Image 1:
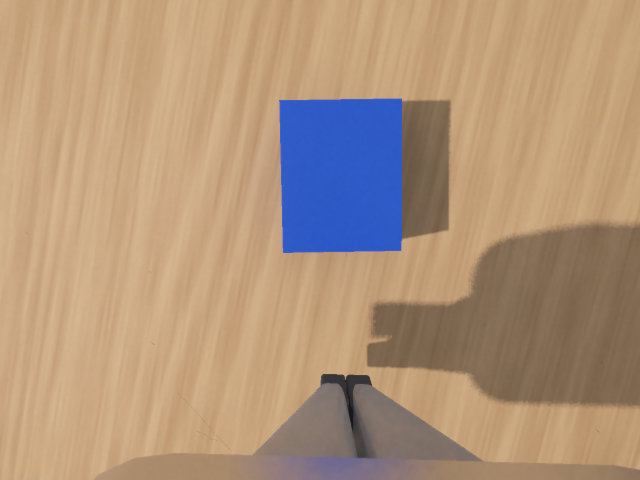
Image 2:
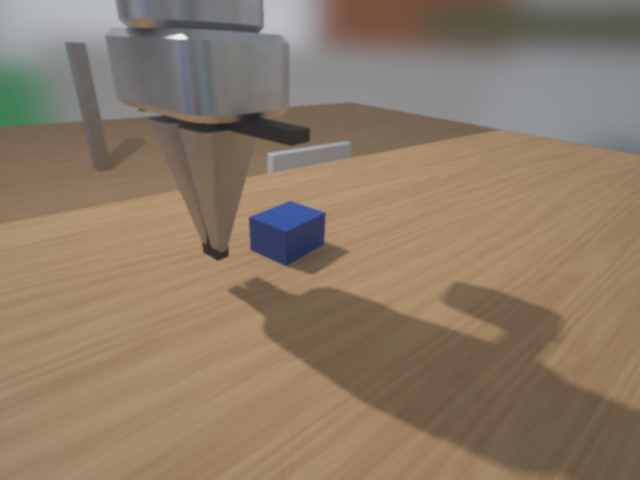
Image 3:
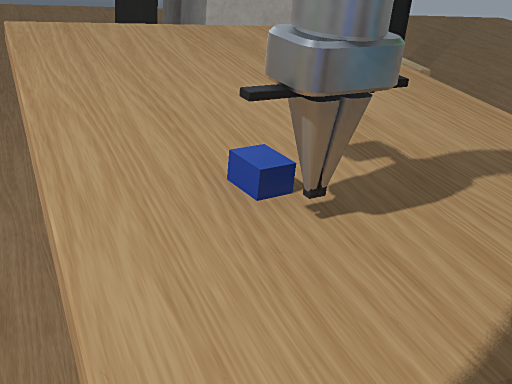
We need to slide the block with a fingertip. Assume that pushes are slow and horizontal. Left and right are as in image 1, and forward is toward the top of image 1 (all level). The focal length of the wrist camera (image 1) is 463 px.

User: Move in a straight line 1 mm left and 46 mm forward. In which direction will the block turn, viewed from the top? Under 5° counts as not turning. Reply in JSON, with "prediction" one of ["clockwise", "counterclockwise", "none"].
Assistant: {"prediction": "none"}
